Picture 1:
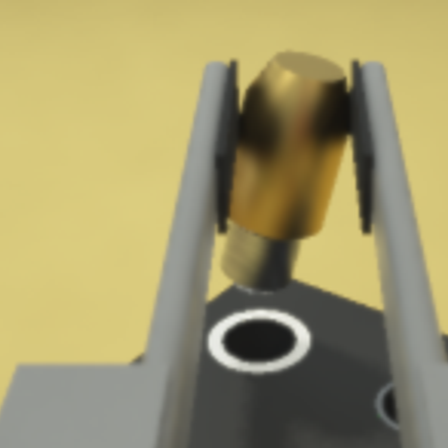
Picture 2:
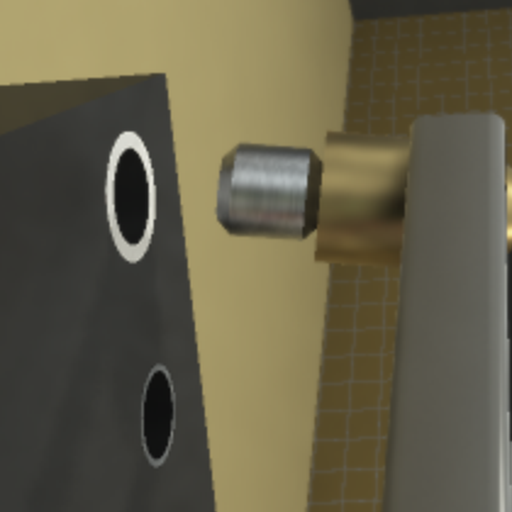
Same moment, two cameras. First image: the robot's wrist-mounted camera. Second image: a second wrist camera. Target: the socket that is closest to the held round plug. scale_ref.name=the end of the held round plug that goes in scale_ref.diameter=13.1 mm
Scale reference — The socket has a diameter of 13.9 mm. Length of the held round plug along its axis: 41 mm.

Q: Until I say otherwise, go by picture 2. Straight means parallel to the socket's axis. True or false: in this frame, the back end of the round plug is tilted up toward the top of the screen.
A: False
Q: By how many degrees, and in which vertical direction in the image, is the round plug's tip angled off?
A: 9° up
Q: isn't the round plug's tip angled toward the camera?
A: yes
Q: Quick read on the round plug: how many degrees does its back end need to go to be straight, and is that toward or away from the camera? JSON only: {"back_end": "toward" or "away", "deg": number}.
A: {"back_end": "toward", "deg": 11}
